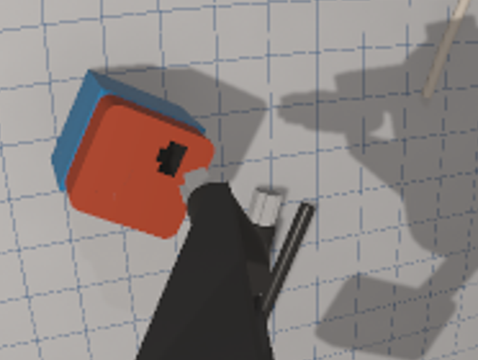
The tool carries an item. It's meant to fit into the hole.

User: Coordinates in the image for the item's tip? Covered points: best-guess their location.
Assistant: [197, 186]
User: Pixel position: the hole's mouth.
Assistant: [172, 159]
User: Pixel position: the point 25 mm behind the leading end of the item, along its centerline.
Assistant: [220, 225]
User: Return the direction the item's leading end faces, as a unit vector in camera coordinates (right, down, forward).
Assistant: [-0.31, -0.47, 0.83]
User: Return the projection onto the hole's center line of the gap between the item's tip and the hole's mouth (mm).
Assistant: 35.6 mm
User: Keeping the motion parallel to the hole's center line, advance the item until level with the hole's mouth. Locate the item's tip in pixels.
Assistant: [170, 152]
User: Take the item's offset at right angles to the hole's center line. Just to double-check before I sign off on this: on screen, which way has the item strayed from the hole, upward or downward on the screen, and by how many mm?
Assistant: Upward, 2.5 mm
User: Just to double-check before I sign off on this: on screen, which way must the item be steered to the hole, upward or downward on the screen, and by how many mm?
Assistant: Downward, 2.5 mm
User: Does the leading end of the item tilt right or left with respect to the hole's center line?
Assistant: right
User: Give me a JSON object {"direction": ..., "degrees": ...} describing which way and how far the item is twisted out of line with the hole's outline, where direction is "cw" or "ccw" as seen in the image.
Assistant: {"direction": "ccw", "degrees": 42}
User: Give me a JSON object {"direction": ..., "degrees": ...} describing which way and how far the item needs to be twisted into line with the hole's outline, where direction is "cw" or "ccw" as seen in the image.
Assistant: {"direction": "cw", "degrees": 42}
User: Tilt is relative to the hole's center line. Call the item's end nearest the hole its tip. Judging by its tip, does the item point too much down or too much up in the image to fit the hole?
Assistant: up
